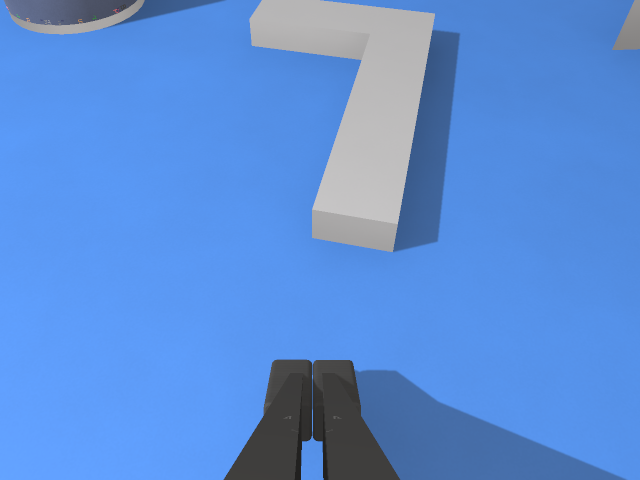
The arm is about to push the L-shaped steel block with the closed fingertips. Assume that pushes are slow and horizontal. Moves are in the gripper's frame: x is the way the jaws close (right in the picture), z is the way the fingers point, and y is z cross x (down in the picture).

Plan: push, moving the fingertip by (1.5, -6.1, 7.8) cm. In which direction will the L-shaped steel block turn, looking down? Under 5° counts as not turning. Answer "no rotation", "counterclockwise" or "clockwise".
no rotation

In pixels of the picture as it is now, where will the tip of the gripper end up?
(352, 146)

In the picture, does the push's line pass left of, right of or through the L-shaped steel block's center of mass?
Through it

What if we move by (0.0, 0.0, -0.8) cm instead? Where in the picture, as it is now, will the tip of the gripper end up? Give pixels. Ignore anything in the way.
(312, 388)

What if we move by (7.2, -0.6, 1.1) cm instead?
(558, 341)

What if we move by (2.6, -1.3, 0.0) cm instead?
(409, 329)

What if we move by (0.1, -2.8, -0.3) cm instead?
(315, 279)

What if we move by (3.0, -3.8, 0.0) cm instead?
(426, 238)

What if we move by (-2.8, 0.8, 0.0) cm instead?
(210, 403)
